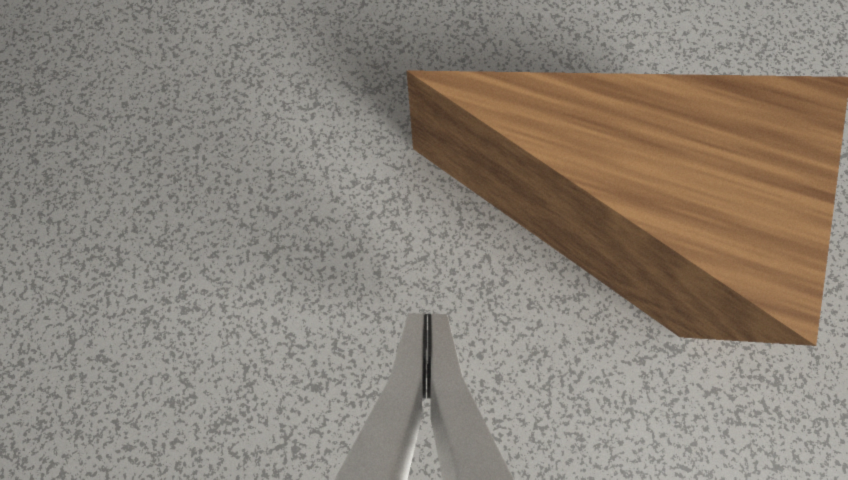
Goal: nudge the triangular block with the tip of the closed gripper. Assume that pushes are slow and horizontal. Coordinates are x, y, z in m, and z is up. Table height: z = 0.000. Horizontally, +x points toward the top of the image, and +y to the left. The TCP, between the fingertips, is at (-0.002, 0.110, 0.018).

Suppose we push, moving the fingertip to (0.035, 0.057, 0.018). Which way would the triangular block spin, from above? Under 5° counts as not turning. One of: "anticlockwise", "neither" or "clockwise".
neither

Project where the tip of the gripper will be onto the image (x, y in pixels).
(605, 206)

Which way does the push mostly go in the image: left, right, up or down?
right

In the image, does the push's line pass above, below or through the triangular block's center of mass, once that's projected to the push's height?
Through it

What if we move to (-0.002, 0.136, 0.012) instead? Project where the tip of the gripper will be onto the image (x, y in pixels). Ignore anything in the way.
(339, 331)

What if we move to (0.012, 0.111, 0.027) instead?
(424, 278)
